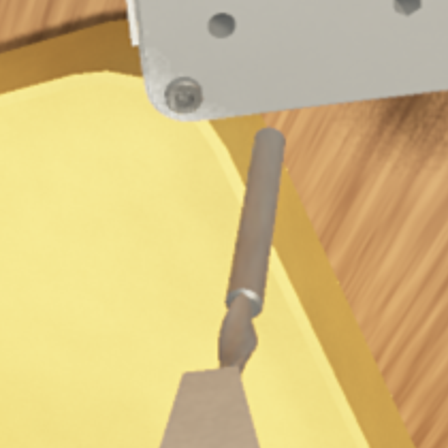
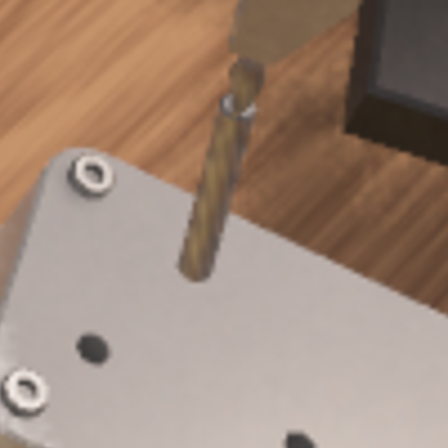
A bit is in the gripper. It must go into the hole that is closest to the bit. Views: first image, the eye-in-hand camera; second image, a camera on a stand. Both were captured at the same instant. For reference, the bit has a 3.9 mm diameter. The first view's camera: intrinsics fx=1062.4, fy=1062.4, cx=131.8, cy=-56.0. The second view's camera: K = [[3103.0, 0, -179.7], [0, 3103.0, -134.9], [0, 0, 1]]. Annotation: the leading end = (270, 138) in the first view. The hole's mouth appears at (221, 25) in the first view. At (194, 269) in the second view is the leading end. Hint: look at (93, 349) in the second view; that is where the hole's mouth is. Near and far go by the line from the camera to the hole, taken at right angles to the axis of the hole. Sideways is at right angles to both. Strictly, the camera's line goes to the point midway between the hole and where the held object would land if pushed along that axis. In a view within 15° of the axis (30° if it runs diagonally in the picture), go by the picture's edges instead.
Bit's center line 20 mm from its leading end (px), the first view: (252, 247)
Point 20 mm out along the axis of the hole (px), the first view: (244, 98)
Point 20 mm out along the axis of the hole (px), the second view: (163, 263)
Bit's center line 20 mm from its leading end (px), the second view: (224, 157)
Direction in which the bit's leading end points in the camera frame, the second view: [-0.07, 0.68, 0.73]
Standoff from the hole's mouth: 2.50 cm
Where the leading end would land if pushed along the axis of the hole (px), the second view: (104, 377)
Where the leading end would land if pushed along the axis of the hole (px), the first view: (238, 42)
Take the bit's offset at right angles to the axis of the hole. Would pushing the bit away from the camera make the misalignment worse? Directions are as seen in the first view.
Yes
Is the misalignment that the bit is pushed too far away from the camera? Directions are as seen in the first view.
Yes
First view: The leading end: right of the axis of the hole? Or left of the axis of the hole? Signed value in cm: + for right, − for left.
0.16
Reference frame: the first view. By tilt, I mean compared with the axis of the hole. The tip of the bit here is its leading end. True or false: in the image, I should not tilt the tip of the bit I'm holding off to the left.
False
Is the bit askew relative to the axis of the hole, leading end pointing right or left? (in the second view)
Right
